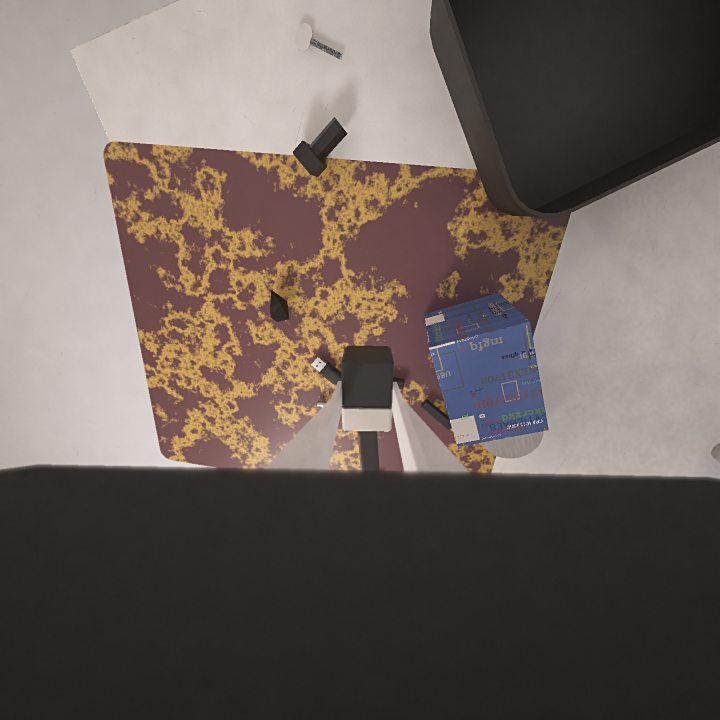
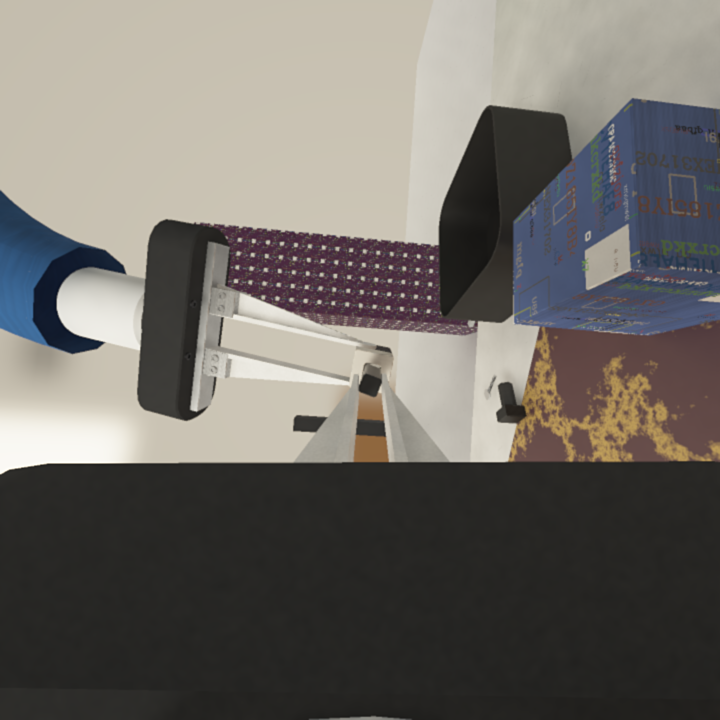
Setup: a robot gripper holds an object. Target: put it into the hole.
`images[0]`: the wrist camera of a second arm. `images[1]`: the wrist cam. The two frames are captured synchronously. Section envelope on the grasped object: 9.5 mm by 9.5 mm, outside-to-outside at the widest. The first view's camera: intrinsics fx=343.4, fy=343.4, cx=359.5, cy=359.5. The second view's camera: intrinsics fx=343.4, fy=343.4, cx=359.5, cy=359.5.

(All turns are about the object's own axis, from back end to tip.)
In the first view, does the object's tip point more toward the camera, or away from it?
Toward
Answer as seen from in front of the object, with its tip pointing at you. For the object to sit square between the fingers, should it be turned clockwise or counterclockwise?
Clockwise
